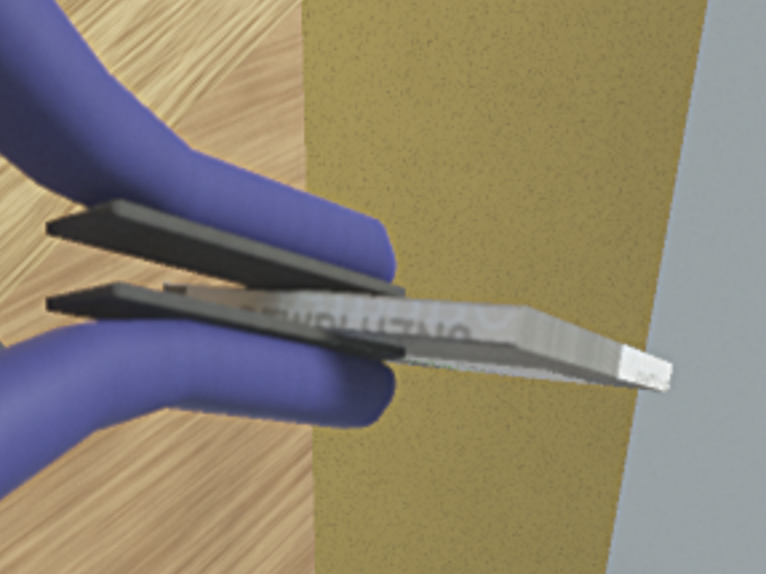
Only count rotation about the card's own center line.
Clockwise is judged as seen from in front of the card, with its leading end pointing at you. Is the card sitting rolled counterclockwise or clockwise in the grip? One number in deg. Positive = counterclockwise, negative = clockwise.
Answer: +10

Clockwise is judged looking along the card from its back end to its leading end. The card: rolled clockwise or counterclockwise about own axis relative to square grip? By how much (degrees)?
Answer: 10° clockwise

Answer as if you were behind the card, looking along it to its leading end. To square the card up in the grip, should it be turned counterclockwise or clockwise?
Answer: Counterclockwise
